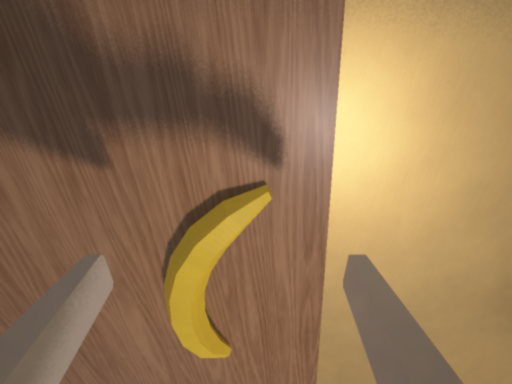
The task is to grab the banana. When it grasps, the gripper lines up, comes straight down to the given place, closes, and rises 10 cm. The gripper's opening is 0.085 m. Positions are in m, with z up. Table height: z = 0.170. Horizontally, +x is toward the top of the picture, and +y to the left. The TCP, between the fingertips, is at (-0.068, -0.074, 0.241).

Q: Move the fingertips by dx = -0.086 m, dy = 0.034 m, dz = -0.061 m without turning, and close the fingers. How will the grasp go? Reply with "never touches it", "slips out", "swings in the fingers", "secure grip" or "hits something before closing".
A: secure grip
